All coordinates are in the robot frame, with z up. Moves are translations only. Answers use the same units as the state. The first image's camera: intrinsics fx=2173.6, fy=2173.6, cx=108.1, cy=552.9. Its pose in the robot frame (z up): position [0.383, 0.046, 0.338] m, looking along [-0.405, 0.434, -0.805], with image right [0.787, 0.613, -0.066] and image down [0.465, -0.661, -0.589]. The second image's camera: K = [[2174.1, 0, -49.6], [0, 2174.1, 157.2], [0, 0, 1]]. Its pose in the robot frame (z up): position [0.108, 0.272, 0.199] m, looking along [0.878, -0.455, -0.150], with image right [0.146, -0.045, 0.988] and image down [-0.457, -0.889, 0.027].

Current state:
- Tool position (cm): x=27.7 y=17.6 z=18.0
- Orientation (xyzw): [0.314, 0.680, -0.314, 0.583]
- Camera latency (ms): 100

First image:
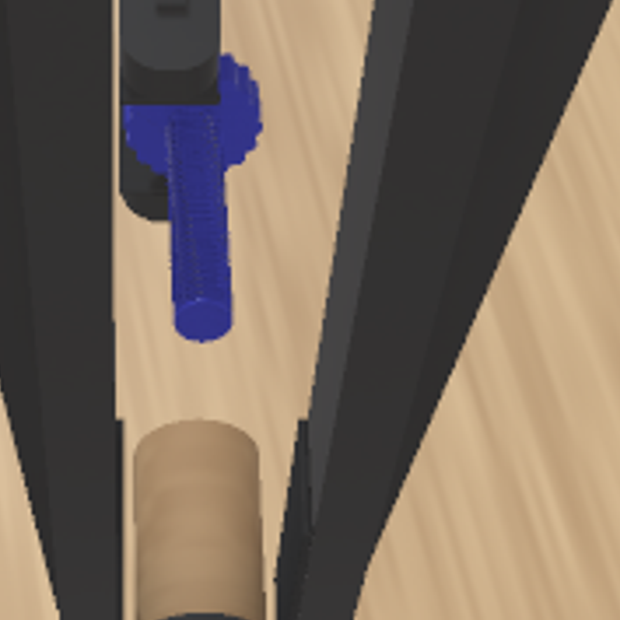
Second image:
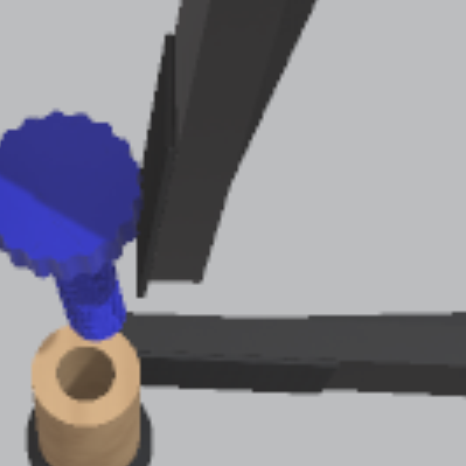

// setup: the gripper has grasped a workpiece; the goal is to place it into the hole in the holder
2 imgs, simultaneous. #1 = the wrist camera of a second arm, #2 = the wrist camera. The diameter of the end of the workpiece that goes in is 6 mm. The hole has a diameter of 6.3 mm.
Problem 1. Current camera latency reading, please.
100 ms

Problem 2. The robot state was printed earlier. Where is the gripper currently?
x=27.7 y=17.6 z=18.0

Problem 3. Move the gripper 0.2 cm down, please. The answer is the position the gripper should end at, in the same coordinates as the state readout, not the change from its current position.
x=27.7 y=17.6 z=17.8
